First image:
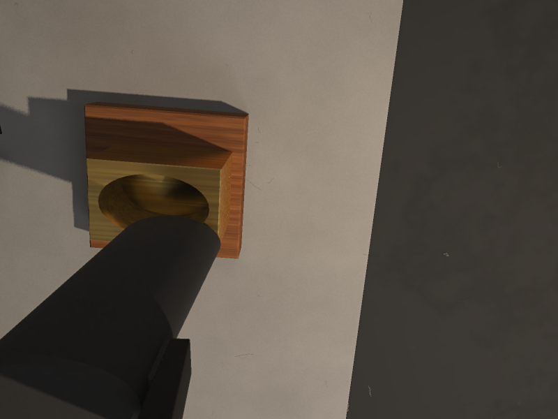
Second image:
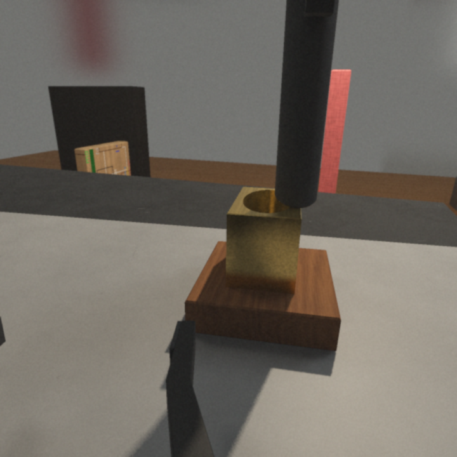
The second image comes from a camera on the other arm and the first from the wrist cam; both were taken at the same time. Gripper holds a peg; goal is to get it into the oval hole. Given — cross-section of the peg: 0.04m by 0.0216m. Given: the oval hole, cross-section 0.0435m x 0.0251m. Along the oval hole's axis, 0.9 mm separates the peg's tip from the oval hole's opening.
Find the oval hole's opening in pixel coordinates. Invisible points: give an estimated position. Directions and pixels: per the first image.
[153, 205]
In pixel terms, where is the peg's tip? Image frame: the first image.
[171, 240]
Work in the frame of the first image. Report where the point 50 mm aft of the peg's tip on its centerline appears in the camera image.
[125, 299]
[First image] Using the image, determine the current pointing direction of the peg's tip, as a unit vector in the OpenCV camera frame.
[0.06, -0.29, 0.96]
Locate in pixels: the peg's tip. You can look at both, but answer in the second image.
[295, 196]
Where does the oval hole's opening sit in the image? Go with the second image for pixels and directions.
[267, 200]
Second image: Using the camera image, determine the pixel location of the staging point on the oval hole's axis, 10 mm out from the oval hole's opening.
[268, 180]
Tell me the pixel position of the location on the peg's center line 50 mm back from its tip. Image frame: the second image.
[304, 93]
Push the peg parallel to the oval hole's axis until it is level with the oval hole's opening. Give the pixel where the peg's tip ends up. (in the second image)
[295, 198]
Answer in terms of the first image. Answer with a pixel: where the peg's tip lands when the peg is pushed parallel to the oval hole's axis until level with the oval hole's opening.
[171, 240]
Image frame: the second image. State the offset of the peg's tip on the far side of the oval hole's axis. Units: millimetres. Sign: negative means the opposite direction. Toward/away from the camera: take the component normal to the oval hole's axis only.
7.0
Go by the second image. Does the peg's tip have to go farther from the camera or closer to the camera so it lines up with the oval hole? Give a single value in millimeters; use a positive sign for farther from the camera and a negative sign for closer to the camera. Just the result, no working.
-7.0
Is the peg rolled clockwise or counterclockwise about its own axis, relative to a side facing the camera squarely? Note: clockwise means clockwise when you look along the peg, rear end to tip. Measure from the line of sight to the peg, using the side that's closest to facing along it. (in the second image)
Counterclockwise
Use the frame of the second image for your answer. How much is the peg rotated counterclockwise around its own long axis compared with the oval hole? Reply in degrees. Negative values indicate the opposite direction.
3
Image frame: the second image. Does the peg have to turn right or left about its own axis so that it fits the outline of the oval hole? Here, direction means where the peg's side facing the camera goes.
Left
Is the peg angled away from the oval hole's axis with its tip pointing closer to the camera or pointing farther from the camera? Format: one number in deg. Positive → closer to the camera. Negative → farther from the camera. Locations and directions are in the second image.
-2
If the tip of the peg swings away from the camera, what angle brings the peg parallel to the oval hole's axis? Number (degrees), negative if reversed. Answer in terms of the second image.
-2
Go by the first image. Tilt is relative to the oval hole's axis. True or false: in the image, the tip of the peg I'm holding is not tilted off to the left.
True
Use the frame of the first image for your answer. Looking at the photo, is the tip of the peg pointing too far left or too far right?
It's pointing too far right.
